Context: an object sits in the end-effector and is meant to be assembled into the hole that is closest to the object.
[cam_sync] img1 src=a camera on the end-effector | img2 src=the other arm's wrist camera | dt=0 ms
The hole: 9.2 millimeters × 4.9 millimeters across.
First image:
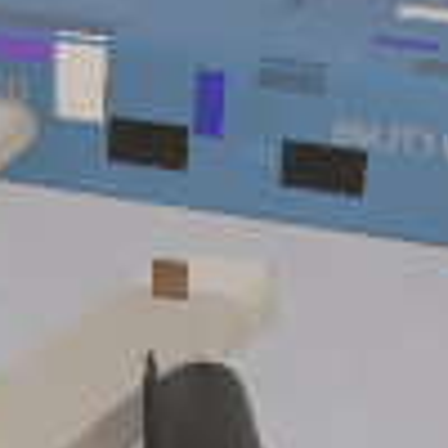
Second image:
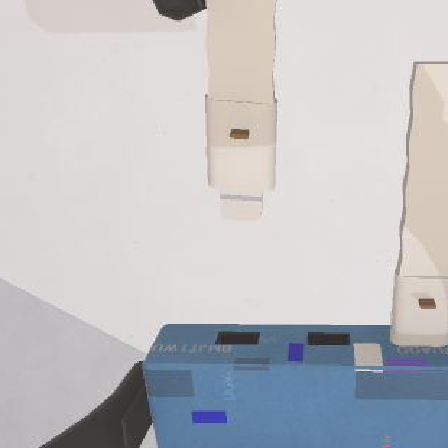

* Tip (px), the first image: [236, 276]
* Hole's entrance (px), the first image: [322, 168]
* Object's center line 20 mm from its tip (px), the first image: [164, 332]
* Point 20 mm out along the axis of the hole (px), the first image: [280, 224]
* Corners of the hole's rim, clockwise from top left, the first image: [285, 142], [364, 153], [359, 194], [282, 183]
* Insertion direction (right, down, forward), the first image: [0.36, -0.37, 0.86]
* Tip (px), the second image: [241, 217]
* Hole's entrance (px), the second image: [238, 338]
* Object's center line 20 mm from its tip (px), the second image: [241, 121]
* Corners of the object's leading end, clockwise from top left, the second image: [226, 213], [258, 215], [257, 221], [224, 219]
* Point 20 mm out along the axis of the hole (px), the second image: [231, 258]
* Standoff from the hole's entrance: 28 mm
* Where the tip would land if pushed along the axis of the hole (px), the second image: [249, 331]
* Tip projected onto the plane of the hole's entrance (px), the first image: [300, 191]

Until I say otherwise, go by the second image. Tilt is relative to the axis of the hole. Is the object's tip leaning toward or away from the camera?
It's leaning away from the camera.

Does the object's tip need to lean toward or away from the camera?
It needs to lean toward the camera.

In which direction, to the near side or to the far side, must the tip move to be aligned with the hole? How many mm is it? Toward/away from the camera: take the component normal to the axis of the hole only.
3 mm to the near side

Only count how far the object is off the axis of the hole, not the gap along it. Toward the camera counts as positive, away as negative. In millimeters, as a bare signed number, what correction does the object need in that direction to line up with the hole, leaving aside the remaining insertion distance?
3

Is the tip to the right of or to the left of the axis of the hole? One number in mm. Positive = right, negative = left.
3

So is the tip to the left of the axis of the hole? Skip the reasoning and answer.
No

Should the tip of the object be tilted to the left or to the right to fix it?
The tip should be tilted to the right.

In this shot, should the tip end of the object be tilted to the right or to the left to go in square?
It should be tilted to the right.

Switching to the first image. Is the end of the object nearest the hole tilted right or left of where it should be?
right

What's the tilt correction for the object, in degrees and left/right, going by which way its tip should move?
5° left
